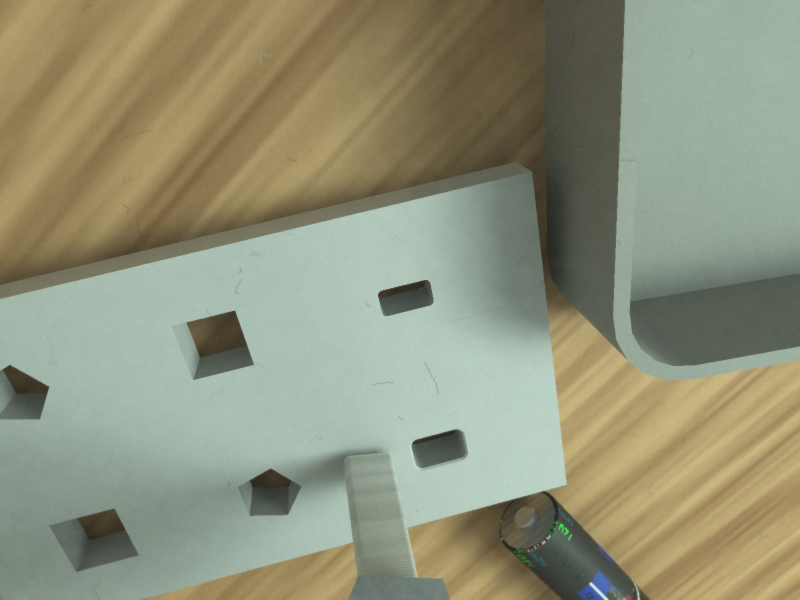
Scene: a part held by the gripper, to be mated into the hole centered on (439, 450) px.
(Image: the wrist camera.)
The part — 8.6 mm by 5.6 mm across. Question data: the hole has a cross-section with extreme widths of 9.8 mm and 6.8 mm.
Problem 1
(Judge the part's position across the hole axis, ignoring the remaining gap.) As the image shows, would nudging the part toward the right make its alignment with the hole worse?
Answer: No
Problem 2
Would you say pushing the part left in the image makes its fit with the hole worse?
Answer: Yes
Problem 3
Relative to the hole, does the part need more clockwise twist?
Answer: No.
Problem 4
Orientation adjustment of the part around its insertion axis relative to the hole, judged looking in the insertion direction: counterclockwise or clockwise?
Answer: counterclockwise
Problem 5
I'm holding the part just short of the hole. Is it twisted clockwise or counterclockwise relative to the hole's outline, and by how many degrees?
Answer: Clockwise, 13.3 degrees.
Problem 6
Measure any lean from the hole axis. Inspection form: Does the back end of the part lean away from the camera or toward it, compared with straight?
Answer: The back end leans 10.7° away from the camera.
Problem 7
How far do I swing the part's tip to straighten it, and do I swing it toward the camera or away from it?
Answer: 10.7°, away from the camera
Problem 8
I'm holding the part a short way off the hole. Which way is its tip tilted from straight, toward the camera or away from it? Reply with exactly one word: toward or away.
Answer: toward
